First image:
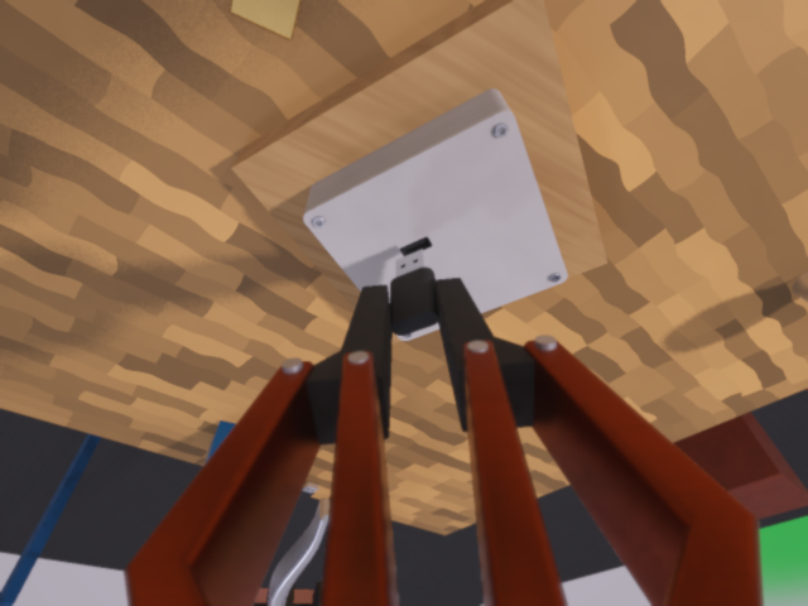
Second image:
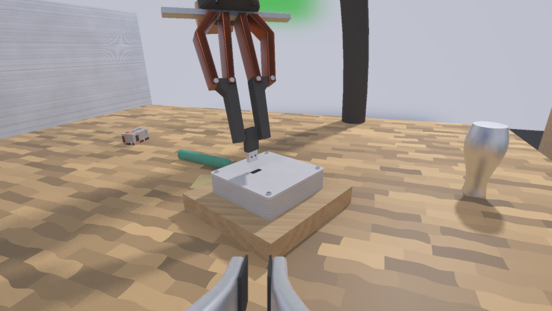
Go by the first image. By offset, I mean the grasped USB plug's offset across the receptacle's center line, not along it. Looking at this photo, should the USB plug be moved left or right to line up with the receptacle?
It should be moved right.

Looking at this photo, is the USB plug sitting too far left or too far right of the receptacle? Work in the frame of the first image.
It's sitting too far left.

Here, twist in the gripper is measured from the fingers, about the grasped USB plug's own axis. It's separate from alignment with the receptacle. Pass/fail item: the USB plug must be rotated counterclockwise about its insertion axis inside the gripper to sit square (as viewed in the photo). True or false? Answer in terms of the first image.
False

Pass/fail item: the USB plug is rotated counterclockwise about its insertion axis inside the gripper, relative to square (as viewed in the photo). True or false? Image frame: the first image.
True

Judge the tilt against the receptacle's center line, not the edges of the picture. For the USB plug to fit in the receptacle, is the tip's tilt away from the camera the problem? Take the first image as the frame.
No

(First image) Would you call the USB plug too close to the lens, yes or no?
Yes
